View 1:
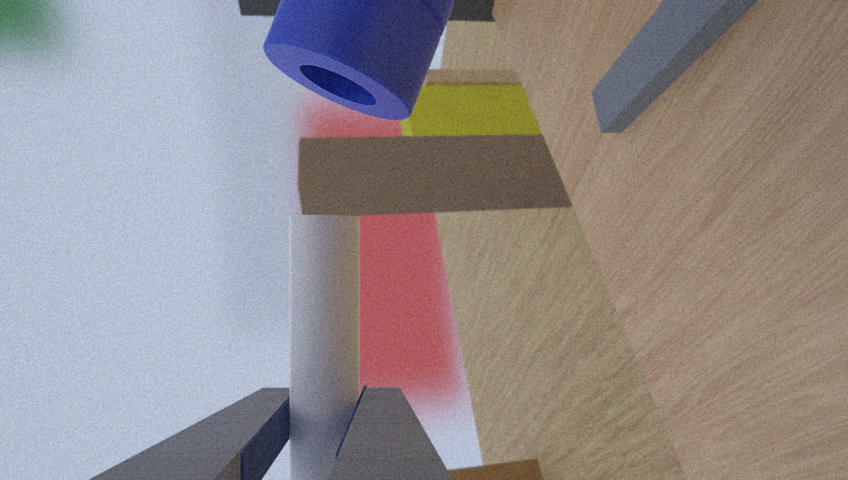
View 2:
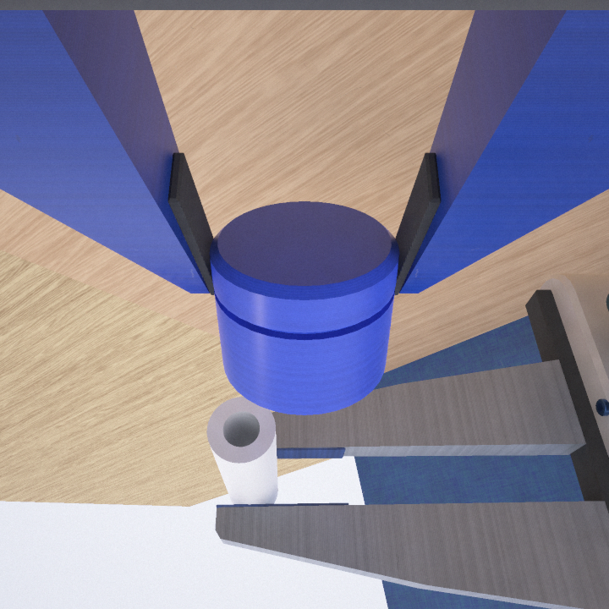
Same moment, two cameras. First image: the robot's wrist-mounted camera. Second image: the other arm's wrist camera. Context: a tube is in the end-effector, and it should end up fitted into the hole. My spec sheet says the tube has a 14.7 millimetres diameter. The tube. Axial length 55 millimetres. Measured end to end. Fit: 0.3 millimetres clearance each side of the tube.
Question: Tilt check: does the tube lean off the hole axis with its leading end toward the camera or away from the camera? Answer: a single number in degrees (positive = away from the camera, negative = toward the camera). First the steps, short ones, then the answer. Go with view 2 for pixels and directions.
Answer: Leading end at (241, 428)
50 mm back along its center line: (253, 486)
If it were straight, that would be at (254, 551)
The difference has a component of 58.5 px away from the camera
At about 3.25 px/mm, that's 58.5 / 3.25 = 18.0 mm
Its rear end leans asin(18.0 / 50) = 21° that way, so its leading end points toward the camera
=> -21
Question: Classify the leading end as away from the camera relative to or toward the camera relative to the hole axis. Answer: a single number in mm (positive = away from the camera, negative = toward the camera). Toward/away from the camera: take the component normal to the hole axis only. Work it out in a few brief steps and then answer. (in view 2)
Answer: View 2: leading end at (241, 428), hole at (304, 355)
View 1: leading end at (324, 216), hole at (338, 86)
Let g be the gap along the axis, d the offset away from view 2's camera, and s the offset to the right in view 2
s ≈ -13.1 mm
In view 2 it looks 15.7 mm out along the axis: 0.75 g - 0.66 d - 0.06 s = 15.7
In view 1 it looks 7.3 mm across the axis (right is positive): 0.98 d - 0.21 s = 7.3
Solving: g = 24.0 mm, d = 4.6 mm
=> 4.6
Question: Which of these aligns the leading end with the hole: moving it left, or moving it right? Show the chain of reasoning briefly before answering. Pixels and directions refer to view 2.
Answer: Leading end at (241, 428), hole at (304, 355)
Gap along the axis ≈ 23.9 mm
Pushed straight in, it lands at (232, 343)
Its miss has a component of 71.5 px left
Scale that way ≈ 5.46 px/mm
Offset = 71.5 / 5.46 = 13.1 mm
=> right
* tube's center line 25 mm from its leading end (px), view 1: (324, 332)
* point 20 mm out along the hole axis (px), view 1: (299, 184)
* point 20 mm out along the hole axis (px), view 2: (304, 428)
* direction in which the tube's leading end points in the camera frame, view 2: [0.03, -0.54, -0.84]
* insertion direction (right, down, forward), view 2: [0.00, -0.81, -0.59]
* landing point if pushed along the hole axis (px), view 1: (365, 113)
